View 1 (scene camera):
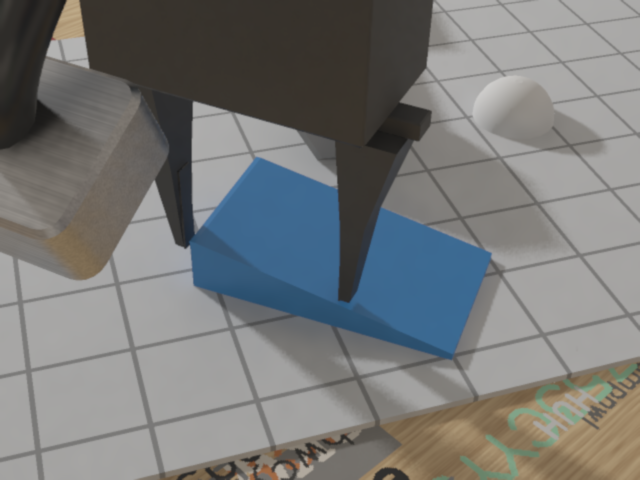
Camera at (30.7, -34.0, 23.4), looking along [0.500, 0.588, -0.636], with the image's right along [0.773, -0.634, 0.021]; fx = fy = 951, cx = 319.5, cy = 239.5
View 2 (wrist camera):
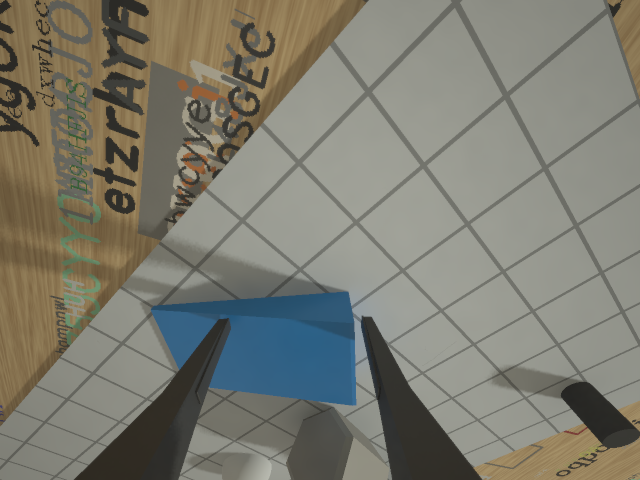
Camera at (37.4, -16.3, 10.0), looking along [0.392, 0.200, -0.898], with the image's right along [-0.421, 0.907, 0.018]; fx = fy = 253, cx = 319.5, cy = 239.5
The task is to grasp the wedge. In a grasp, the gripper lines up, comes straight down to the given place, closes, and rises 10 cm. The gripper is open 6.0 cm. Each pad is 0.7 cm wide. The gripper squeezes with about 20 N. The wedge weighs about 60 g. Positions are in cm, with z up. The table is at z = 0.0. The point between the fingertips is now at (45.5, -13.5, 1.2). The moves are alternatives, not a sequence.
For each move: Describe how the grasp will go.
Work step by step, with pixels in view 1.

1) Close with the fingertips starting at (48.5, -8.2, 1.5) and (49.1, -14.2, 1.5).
Open fingertips: (243, 165) and (352, 233)
Their height above the table: 1.5 cm
Way in: clear.
The fingers overlap it by 0.6 cm from their tips.
They meet a corner or a slope.
That's too steep for friction to hold.
Answer: It slips out of the fingers as they lift.

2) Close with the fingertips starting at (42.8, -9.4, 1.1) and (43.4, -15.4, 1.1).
Open fingertips: (136, 242) and (245, 326)
Their height above the table: 1.1 cm
Way in: clear.
Between the pads: nothing. They close 0.4 cm to the side of it.
Answer: The fingers miss it, and close on air.
